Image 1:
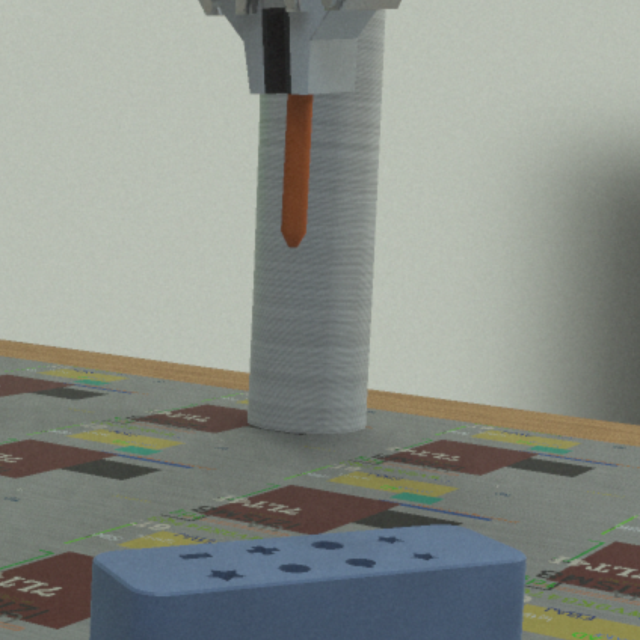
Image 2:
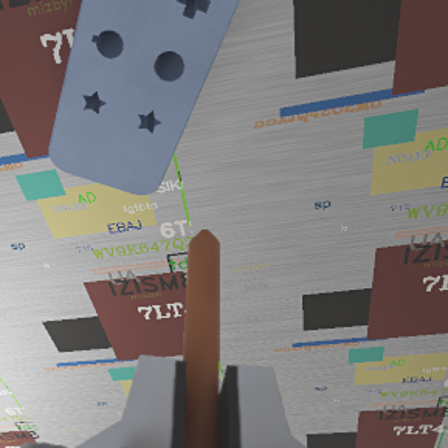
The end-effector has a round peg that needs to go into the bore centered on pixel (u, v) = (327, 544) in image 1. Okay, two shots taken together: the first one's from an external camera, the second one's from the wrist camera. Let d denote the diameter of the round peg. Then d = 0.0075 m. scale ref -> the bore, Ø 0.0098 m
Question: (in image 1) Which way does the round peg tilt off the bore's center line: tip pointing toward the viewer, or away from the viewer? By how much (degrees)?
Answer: 0°

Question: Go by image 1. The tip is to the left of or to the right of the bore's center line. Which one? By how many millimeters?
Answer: left, 14.4 mm

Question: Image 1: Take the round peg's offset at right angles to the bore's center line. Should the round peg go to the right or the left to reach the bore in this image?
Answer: The right

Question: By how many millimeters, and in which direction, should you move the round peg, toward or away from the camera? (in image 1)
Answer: 3.1 mm toward the camera

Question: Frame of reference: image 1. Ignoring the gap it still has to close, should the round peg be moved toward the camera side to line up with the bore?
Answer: Yes

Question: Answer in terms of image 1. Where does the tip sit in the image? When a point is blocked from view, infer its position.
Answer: (292, 247)

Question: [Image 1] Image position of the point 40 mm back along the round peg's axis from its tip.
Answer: (299, 110)

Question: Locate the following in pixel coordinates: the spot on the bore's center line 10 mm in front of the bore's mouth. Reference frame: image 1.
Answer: (328, 511)

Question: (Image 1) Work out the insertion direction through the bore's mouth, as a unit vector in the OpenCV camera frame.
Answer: [-0.05, 1.00, 0.07]

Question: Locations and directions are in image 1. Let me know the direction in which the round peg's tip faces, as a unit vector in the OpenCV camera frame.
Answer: [-0.05, 1.00, 0.07]

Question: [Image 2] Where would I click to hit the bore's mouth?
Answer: (169, 66)

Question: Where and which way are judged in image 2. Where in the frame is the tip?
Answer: (204, 233)

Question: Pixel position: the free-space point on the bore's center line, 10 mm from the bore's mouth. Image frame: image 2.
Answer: (167, 83)

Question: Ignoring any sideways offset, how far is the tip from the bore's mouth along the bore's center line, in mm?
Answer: 87.1 mm

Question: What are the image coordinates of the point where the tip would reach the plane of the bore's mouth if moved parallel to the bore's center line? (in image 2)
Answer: (210, 43)

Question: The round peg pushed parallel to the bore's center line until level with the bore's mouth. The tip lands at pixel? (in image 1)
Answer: (278, 540)
